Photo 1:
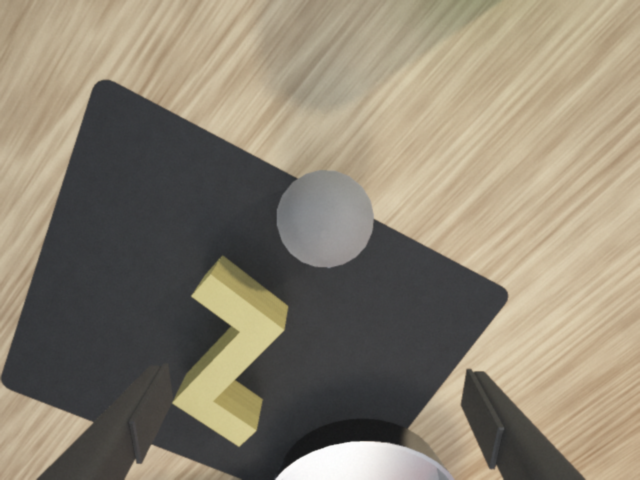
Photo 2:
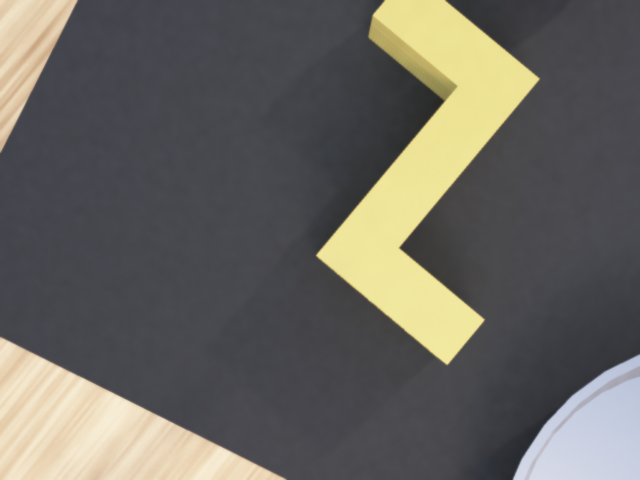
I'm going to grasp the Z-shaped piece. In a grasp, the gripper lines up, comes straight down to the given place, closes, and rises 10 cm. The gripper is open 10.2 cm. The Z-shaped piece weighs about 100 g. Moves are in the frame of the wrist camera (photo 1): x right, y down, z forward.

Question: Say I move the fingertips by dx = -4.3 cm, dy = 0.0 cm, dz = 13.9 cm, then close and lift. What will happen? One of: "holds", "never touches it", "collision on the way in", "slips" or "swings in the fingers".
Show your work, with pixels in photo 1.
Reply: Open fingertips: [184, 310] and [330, 313]
Their height above the table: 1.1 cm
Way in: clear.
The fingers overlap it by 2.1 cm from their tips.
Width at the pads: 4.0 cm
Once gripped, the pads press on it about 20° from head-on.
Weight: about 100 g
Center of mass: [231, 353], 3.8 cm horizontally from the middle of where it's gripped
The pads can hold that.
Answer: holds

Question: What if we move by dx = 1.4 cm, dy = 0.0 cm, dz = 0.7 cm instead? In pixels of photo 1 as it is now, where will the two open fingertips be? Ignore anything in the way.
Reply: [215, 374] and [493, 379]

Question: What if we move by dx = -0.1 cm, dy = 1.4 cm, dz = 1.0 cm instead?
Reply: [177, 409] and [449, 413]
